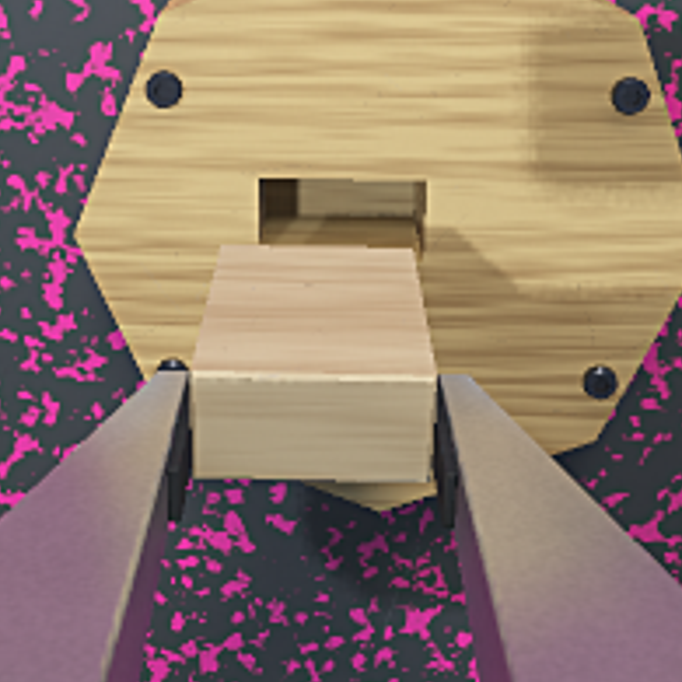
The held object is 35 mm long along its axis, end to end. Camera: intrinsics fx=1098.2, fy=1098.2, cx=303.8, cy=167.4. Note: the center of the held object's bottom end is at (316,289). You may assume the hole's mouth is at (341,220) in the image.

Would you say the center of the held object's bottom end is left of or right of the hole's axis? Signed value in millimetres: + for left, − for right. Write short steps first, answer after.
Leading end at (316,289), hole at (341,220)
Gap along the axis ≈ 27.5 mm
Pushed straight in, it lands at (317,217)
Its miss has a component of 24.9 px left
Scale that way ≈ 6.32 px/mm
Offset = 24.9 / 6.32 = 3.9 mm
So: 3.9
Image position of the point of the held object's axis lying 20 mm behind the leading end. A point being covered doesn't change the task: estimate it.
(314,360)
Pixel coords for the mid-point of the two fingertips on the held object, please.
(313,392)
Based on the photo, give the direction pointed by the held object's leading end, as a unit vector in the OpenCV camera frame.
[0.02, -0.31, 0.95]
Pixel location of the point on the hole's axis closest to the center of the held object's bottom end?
(345,293)
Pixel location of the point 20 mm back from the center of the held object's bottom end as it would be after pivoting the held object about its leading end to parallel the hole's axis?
(315,360)
